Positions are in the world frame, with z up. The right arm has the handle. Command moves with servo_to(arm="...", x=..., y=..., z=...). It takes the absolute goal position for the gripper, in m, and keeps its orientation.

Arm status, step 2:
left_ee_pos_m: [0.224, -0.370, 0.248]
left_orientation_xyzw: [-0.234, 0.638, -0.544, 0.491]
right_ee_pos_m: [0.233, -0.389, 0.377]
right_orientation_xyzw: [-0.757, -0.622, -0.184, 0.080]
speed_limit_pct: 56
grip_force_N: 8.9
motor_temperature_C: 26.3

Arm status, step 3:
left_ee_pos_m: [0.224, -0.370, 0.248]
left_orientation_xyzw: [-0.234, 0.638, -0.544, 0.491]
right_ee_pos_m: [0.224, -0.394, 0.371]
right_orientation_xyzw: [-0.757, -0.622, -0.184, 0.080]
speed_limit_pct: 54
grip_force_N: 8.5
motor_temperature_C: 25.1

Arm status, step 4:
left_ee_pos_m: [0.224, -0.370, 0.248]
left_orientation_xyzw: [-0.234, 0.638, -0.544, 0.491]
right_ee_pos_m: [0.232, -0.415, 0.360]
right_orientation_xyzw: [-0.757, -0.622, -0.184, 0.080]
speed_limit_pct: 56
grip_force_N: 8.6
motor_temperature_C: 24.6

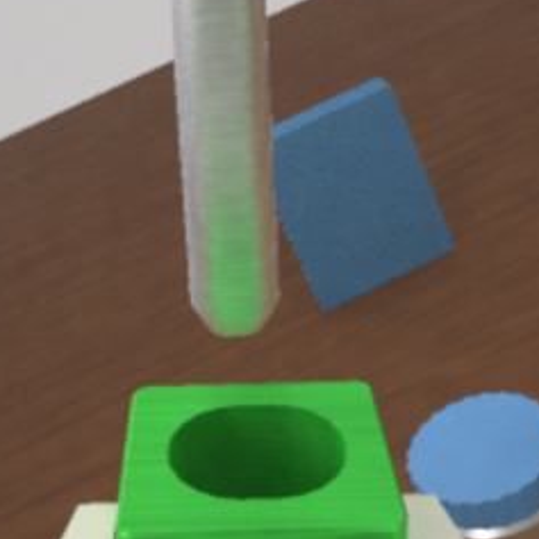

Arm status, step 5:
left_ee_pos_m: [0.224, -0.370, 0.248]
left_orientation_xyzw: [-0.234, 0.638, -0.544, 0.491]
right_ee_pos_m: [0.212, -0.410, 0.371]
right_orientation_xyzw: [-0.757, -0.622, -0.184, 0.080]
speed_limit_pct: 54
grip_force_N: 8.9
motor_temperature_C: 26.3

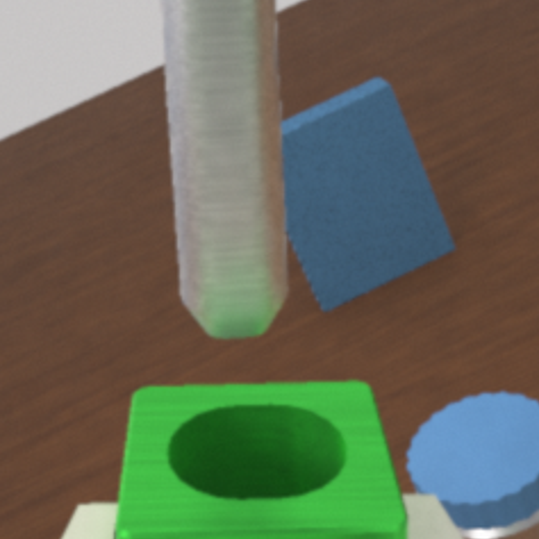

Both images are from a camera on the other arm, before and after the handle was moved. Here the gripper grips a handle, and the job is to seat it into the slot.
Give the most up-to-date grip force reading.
8.9 N
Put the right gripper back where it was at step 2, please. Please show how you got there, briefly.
Now at [0.212, -0.410, 0.371]
Move by [0.021, 0.021, 0.006]
x: 0.212 + 0.021 = 0.233
y: -0.410 + 0.021 = -0.389
z: 0.371 + 0.006 = 0.377
=> servo_to(arm="right", x=0.233, y=-0.389, z=0.377)
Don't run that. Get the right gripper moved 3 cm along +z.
servo_to(arm="right", x=0.212, y=-0.410, z=0.401)
